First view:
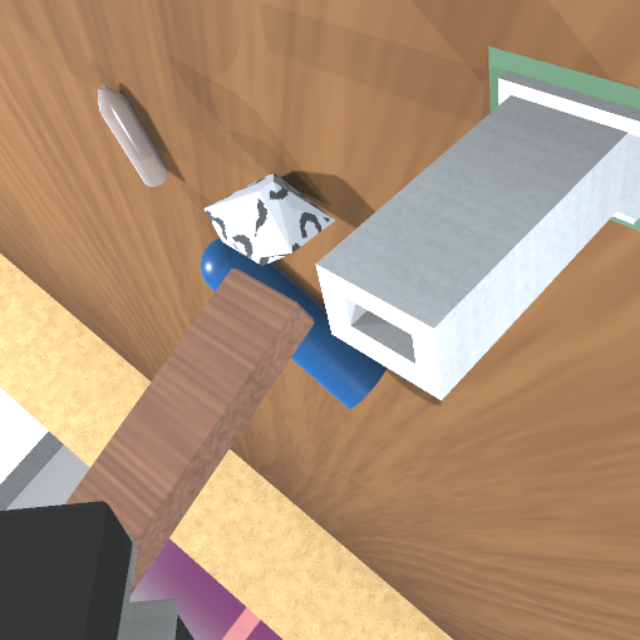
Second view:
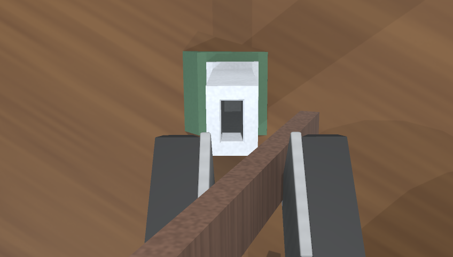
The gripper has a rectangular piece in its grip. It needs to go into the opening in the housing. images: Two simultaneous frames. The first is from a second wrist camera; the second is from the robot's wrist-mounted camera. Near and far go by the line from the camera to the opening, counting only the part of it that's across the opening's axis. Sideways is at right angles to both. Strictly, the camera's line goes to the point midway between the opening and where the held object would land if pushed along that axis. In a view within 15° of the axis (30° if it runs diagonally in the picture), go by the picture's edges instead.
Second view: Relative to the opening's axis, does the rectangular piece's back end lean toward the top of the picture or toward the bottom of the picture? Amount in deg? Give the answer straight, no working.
1.5° down
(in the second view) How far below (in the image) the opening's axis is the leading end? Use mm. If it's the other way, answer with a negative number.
0
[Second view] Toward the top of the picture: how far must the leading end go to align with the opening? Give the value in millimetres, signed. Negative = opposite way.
0
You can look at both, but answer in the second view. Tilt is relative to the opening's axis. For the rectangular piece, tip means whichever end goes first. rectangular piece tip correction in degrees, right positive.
-21.1
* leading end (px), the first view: [274, 292]
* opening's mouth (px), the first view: [377, 331]
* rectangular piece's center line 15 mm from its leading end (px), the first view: [178, 430]
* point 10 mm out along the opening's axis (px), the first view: [317, 390]
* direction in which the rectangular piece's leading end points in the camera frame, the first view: [0.56, -0.81, 0.19]
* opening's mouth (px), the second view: [232, 121]
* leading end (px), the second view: [309, 131]
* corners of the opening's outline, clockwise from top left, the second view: [220, 100], [243, 100], [243, 141], [221, 141]
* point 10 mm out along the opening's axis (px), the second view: [231, 131]
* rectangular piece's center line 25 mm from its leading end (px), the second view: [275, 167]
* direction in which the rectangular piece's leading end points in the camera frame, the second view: [0.37, -0.23, 0.90]
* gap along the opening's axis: 12 mm
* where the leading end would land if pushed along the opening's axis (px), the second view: [301, 119]
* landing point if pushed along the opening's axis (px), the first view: [356, 222]
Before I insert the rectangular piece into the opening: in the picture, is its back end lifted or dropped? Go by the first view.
Dropped
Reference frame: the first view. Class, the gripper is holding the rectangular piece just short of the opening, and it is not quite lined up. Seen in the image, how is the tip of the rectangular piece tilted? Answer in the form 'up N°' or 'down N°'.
up 13.4°
